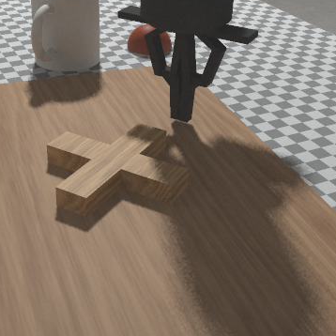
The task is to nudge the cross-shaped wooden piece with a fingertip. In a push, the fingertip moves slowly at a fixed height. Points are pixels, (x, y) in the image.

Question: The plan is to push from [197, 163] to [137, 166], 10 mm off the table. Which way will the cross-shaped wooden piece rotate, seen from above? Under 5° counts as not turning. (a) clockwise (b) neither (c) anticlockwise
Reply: a
